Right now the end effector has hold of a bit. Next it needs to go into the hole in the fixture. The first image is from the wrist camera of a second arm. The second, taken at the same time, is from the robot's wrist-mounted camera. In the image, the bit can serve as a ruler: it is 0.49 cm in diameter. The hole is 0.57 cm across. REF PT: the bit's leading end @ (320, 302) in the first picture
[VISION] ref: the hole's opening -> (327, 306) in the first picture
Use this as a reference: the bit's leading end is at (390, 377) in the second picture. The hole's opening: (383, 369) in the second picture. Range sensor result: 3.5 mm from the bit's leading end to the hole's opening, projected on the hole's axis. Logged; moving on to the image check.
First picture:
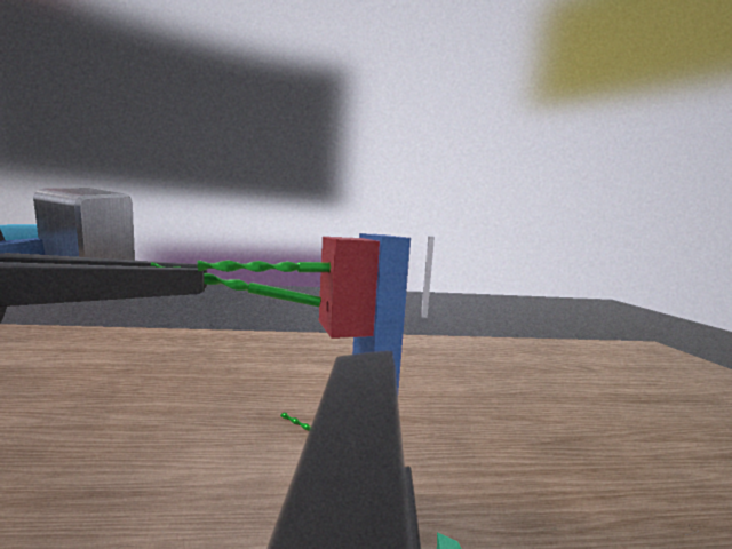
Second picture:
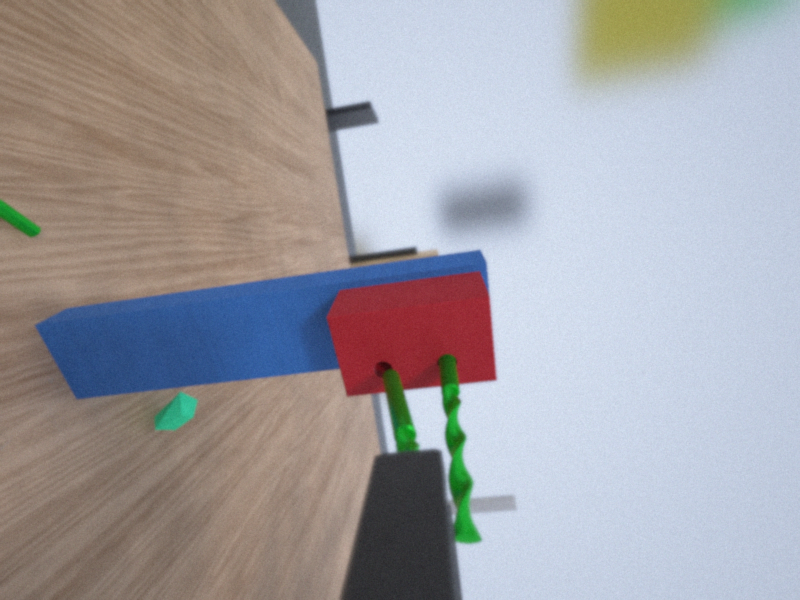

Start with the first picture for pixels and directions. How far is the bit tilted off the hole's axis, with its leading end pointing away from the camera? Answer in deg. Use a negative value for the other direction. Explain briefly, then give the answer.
If it were straight, the bit would be seen about 78° from end-on
It's seen about 85° from end-on
Its back end leans 85 - 78 = 7° away from the camera, so its leading end points toward the camera
Answer: -7

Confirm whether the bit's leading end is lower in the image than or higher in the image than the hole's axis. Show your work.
Leading end at (320, 302), hole at (327, 306)
Gap along the axis ≈ 3.5 mm
Pushed straight in, it lands at (328, 302)
Its miss has a component of 4.7 px up in the image
Scale that way ≈ 2.13 px/mm
Offset = 4.7 / 2.13 = 2.2 mm
Answer: higher

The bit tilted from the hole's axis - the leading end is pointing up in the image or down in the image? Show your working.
Leading end at (320, 302)
50 mm back along its center line: (208, 278)
If it were straight, that would be at (201, 305)
The difference has a component of 26.8 px up in the image
At about 2.35 px/mm, that's 26.8 / 2.35 = 11.4 mm
Its back end leans asin(11.4 / 50) = 13° that way, so its leading end points down in the image
Answer: down

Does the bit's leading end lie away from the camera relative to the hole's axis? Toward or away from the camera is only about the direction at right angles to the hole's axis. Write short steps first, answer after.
The first picture: leading end at (320, 302), hole at (327, 306)
The second picture: leading end at (390, 377), hole at (383, 369)
Let g be the gap along the axis, d the offset away from the first picture's camera, and s the offset downward in the first picture
s ≈ -2.2 mm
In the first picture it looks 3.2 mm out along the axis: 0.97 g + 0.23 d = 3.2
In the second picture it looks 1.7 mm out along the axis: 0.55 g - 0.71 d + 0.44 s = 1.7
Solving: g = 3.5 mm, d = -1.0 mm
Answer: no
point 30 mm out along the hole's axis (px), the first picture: (261, 308)
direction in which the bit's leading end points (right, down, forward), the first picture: [0.96, 0.22, 0.20]
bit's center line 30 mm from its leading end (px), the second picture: (404, 430)
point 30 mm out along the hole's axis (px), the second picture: (372, 443)
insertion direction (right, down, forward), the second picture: [0.04, -0.39, 0.92]
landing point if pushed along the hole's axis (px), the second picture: (391, 370)

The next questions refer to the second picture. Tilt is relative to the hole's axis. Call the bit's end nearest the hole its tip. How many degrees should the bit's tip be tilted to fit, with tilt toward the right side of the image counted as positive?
8°

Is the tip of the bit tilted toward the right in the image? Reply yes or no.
no

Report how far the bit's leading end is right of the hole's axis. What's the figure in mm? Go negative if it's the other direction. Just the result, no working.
2.4

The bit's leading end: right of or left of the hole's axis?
right
